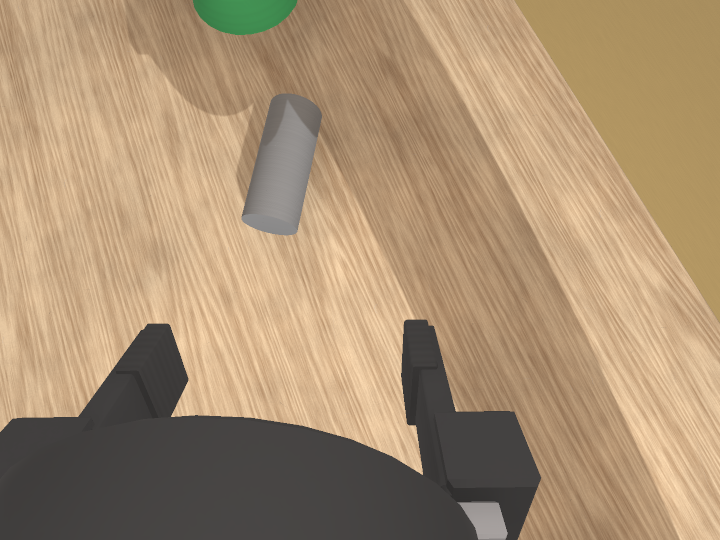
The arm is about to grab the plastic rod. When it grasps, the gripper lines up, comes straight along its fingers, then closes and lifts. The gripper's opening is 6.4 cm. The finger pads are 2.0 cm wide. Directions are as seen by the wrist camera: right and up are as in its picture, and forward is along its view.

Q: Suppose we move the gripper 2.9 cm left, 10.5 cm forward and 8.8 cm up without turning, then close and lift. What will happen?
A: It slips out as the fingers close.

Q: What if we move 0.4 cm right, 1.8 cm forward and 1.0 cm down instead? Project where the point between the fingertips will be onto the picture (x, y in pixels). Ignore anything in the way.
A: [313, 370]

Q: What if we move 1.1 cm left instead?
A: [253, 351]

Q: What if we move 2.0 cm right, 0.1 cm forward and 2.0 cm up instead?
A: [359, 281]

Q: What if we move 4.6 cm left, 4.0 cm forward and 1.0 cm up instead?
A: [191, 304]

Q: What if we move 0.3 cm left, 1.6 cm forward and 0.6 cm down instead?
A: [290, 358]

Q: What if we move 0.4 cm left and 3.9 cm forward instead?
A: [299, 330]

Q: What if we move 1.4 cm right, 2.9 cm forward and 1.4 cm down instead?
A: [344, 374]
